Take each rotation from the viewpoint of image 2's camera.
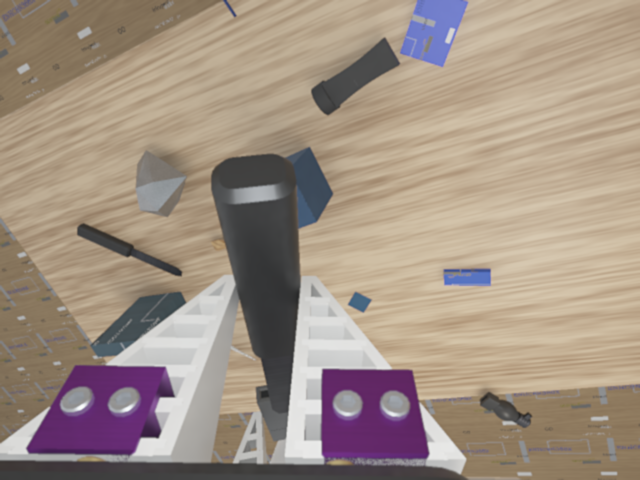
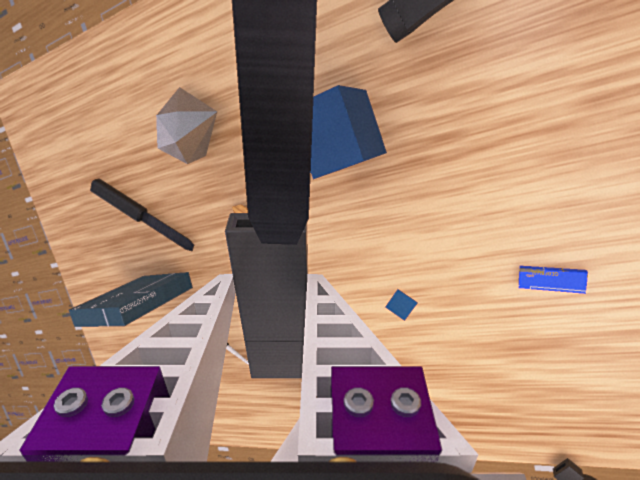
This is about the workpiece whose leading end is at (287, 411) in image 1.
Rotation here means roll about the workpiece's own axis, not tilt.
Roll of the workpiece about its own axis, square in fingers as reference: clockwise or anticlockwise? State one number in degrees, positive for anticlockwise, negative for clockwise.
10
